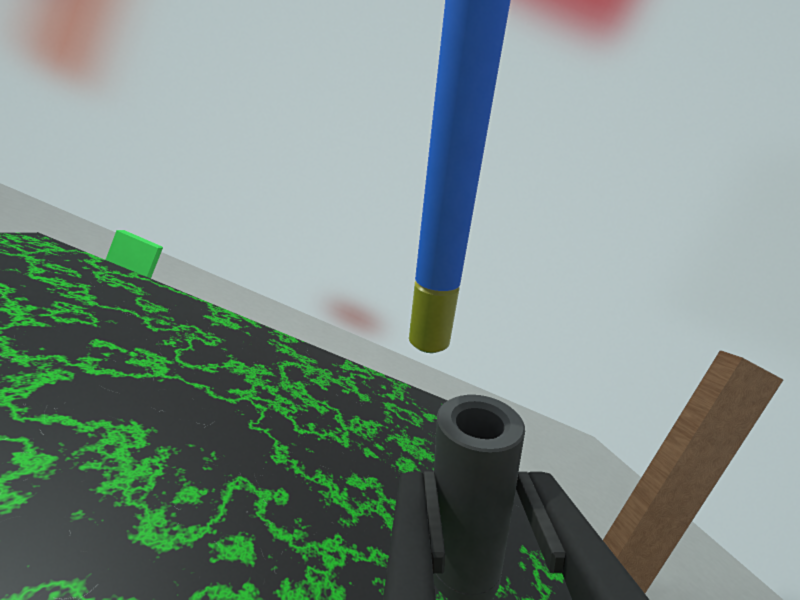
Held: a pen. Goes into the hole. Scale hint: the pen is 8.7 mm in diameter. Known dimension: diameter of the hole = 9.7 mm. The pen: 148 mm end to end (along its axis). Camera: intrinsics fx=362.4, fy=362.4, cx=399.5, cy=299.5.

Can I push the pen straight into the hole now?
No. Tilt the pen's back end 5.1° left and 8.1° away from the camera, pivoting on its leading end. Move the pen 11.7 mm right and 5.9 mm towards the camera. Then push it straight in.
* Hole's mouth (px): (480, 418)
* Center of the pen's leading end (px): (428, 343)
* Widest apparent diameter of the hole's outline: 50 px
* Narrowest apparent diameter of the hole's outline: 30 px
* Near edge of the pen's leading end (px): (426, 352)
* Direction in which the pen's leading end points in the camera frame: [-0.08, 0.87, 0.49]
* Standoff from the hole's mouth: 12.8 mm
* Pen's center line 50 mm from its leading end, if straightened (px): (441, 68)
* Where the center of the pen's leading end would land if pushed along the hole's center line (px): (426, 395)
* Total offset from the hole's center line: 13.1 mm
